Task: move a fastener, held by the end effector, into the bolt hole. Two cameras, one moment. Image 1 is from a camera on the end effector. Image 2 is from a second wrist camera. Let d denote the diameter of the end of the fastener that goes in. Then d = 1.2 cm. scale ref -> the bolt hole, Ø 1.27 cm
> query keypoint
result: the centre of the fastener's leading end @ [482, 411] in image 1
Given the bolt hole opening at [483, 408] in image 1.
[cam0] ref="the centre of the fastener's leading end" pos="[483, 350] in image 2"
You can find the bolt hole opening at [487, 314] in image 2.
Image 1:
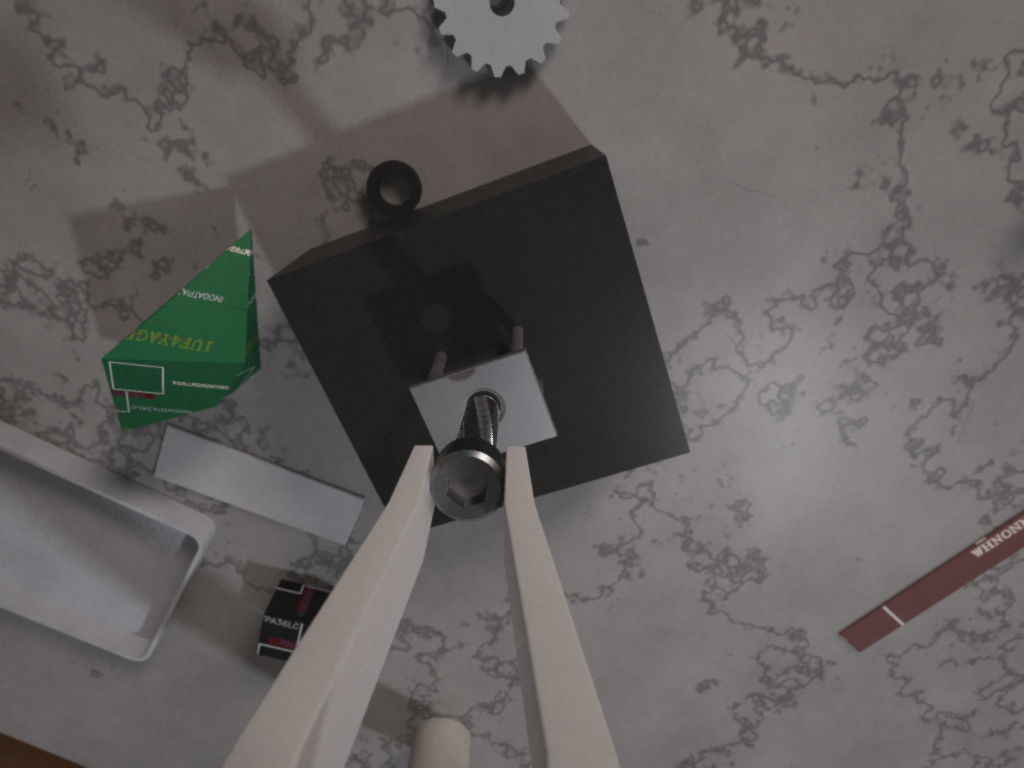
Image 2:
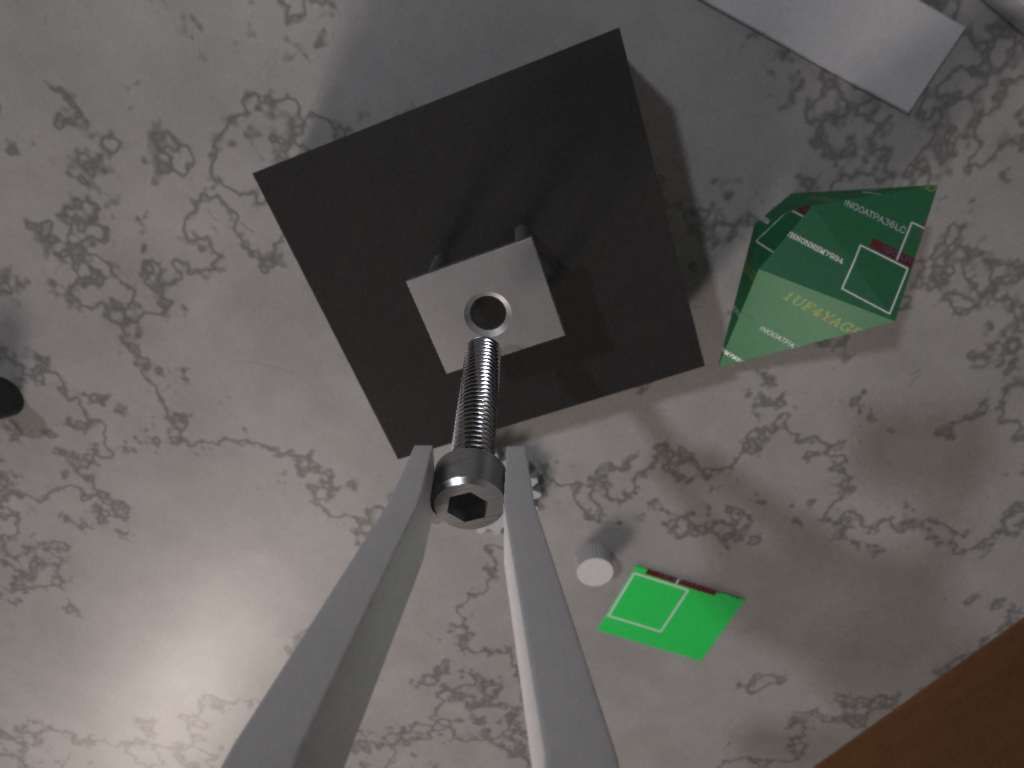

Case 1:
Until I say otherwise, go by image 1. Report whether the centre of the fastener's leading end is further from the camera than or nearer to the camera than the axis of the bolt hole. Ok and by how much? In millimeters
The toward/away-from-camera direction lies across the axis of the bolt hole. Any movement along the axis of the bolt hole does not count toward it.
6.6 mm nearer

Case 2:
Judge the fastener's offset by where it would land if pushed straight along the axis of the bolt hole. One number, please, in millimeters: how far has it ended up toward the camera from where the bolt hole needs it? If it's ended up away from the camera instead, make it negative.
+6.6 mm

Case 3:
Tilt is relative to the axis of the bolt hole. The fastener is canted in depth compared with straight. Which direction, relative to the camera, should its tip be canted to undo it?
Toward the camera

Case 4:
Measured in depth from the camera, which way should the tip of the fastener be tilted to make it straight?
Toward the camera
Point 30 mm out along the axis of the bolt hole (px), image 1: [478, 448]
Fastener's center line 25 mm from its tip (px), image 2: [478, 396]
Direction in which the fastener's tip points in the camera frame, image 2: [0.02, -0.60, 0.80]
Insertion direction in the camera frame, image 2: [0.02, -0.44, 0.90]
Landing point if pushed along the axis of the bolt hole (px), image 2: [486, 332]
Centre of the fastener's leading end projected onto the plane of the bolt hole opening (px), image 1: [485, 392]
